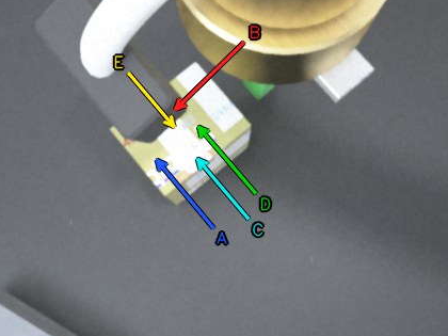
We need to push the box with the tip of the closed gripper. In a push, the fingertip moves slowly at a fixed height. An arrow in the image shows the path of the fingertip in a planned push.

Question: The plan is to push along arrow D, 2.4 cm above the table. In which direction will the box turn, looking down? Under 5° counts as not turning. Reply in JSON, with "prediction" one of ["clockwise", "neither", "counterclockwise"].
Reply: {"prediction": "counterclockwise"}
